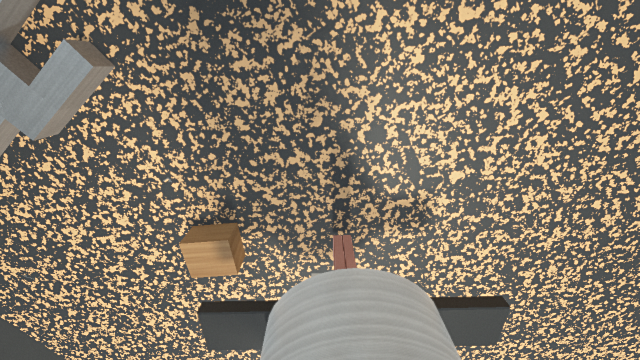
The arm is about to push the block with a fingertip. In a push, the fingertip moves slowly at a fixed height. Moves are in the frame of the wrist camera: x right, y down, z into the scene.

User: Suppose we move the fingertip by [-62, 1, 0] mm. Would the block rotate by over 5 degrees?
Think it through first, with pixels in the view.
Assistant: The push goes from [341, 244] to [232, 246].
In the view, it goes mostly left.
The center of mass is at [214, 249].
The push's line passes through the center of mass.
Pushing left, through the center of mass, slides it with almost no turn.
Answer: No
